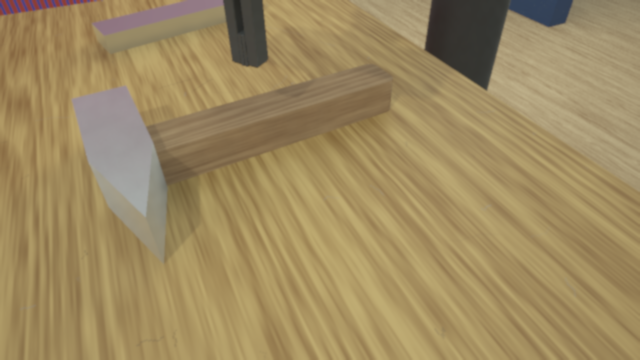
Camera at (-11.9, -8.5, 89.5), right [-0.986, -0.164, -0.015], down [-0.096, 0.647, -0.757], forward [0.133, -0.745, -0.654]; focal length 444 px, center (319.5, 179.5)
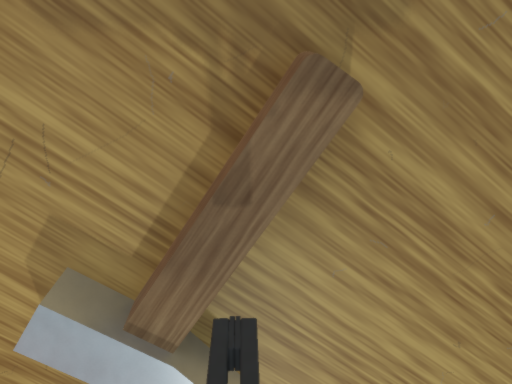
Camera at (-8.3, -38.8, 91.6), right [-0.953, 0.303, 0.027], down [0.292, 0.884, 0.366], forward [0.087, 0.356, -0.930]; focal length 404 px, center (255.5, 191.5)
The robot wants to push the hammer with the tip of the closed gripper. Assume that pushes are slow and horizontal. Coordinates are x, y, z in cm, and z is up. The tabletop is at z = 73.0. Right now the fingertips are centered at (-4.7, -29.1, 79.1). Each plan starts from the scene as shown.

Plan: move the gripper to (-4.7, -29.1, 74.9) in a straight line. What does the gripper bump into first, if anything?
The hammer

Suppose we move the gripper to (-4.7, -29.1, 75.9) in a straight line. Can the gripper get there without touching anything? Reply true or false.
true

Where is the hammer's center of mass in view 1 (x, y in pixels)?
(136, 152)
